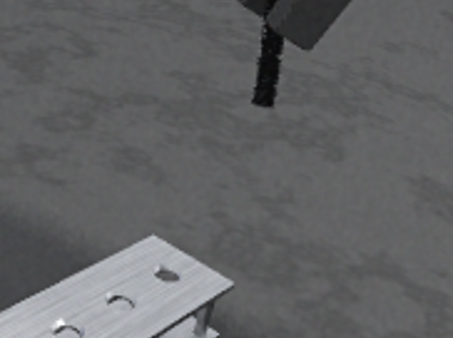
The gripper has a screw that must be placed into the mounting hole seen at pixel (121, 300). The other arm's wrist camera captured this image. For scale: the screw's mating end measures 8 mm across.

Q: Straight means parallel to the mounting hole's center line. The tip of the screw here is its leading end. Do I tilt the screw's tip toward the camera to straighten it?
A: No.
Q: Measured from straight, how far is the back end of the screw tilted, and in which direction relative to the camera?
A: 10.2°, away from the camera
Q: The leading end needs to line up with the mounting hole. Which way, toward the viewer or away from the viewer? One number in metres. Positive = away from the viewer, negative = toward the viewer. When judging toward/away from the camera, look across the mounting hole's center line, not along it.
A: -0.016
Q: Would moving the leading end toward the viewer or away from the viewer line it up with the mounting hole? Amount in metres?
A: 0.016 m toward
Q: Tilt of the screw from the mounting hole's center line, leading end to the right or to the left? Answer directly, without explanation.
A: Right
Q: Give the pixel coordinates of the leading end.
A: (263, 105)
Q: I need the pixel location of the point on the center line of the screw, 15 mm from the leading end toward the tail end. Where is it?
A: (270, 57)
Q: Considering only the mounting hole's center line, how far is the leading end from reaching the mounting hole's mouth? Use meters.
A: 0.072 m
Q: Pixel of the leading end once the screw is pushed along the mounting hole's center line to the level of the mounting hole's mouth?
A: (214, 294)
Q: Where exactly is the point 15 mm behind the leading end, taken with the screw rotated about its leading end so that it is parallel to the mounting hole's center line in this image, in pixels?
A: (274, 59)
